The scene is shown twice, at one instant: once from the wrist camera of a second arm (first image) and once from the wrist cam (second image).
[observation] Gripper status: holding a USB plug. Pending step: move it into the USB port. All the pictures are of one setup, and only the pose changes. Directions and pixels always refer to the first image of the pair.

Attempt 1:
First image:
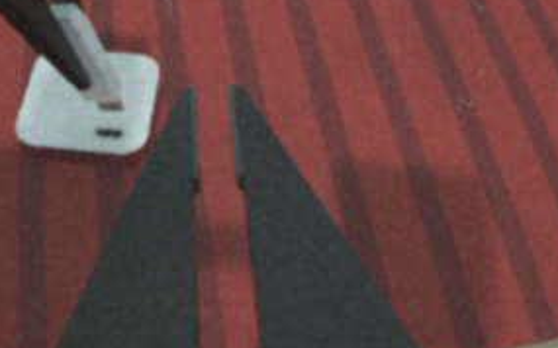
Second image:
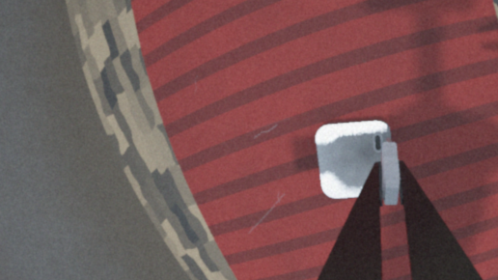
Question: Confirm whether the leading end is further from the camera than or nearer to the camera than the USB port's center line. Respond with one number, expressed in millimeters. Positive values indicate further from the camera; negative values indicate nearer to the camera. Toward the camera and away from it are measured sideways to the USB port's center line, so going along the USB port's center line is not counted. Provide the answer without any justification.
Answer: -6.1
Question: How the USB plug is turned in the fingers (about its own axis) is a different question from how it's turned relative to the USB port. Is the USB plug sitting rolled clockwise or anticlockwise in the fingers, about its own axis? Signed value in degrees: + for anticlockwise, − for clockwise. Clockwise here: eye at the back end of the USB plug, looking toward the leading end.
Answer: -8
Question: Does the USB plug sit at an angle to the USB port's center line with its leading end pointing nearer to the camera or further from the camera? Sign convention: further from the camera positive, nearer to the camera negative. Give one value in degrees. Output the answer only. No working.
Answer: -6
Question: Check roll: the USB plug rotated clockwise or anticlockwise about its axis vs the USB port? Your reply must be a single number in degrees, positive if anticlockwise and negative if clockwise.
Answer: -8
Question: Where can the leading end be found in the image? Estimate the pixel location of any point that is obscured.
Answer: [112, 109]
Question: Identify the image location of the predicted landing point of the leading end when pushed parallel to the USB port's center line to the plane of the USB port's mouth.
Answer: [117, 147]

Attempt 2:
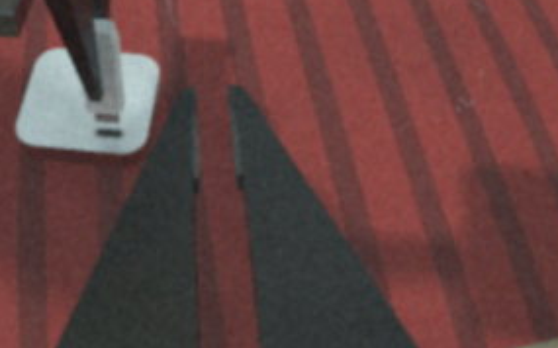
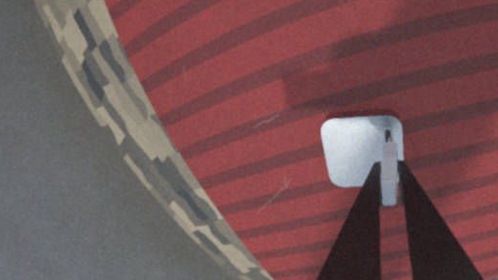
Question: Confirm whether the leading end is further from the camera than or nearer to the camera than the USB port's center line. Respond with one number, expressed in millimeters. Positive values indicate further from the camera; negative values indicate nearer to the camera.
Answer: -1.4
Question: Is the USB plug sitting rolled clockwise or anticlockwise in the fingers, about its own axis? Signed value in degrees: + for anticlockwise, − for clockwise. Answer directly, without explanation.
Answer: 0
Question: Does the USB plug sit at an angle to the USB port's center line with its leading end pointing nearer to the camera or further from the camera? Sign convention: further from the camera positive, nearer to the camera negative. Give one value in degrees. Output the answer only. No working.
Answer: -2
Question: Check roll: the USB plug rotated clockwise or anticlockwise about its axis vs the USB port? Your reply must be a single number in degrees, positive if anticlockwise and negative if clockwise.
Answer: 0
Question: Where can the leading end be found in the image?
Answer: [107, 120]
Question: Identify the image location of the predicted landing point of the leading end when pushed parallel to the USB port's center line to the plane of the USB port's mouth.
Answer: [109, 136]

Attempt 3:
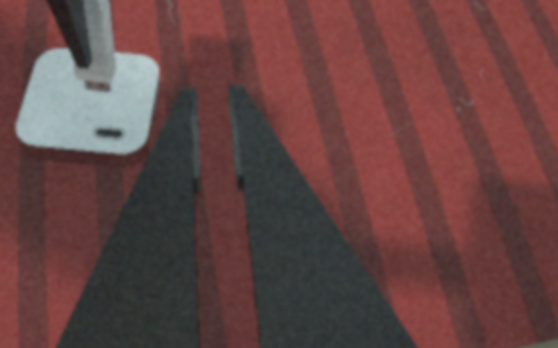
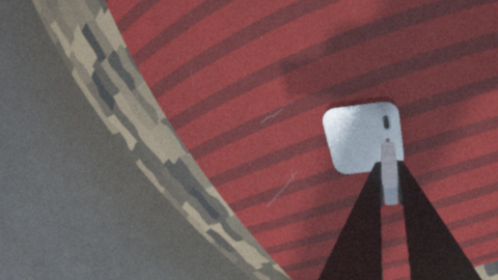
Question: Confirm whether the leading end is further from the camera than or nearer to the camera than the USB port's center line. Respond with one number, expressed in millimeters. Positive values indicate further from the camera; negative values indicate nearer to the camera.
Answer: +0.4
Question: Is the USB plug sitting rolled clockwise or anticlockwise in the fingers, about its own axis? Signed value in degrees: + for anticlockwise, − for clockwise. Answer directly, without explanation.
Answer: 0
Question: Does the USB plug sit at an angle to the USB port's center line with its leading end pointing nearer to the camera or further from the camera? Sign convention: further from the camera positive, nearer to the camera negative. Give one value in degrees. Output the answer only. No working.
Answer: 0
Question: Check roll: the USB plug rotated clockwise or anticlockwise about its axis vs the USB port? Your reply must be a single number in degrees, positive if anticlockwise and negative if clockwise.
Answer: -4
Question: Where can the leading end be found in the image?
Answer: [98, 88]
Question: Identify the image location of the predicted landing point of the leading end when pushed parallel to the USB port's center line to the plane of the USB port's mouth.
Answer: [104, 132]

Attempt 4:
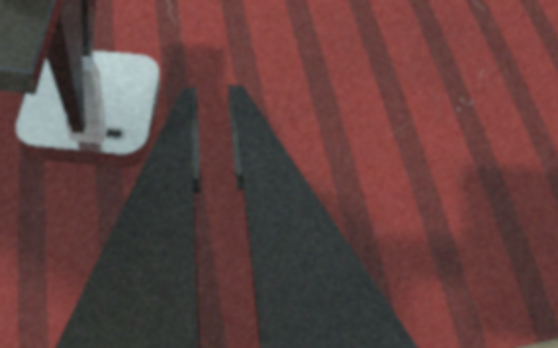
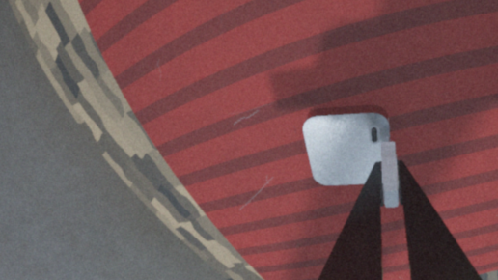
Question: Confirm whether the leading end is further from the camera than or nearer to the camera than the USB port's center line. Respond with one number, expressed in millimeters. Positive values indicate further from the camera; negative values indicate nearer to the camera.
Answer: -4.6
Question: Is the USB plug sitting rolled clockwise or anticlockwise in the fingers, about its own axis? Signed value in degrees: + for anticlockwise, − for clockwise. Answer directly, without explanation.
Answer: -1
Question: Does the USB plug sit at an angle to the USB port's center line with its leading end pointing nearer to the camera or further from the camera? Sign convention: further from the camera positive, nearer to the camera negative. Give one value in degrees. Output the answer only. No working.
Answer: 0
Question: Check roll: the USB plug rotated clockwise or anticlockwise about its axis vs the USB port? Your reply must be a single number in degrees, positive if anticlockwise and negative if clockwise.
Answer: 0
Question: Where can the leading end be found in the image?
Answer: [90, 147]
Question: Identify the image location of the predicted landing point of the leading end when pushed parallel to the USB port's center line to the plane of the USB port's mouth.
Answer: [90, 147]

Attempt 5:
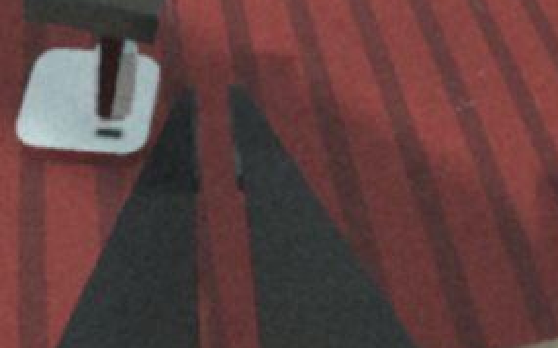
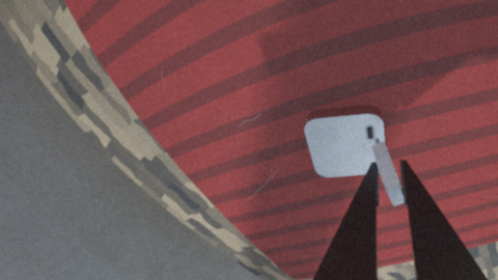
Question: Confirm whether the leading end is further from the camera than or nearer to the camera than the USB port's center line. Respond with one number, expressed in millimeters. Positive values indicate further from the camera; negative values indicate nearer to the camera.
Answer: -4.7
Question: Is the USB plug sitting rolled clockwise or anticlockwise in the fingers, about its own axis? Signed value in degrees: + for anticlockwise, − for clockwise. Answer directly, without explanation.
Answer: +14
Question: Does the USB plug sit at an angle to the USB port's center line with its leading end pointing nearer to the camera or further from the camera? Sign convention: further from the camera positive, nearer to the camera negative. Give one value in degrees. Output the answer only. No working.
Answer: +10
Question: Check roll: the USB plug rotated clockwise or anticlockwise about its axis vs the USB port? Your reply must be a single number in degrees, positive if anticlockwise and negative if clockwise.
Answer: +13
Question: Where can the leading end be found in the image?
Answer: [111, 118]
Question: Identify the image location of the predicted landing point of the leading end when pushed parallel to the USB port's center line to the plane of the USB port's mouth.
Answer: [115, 143]
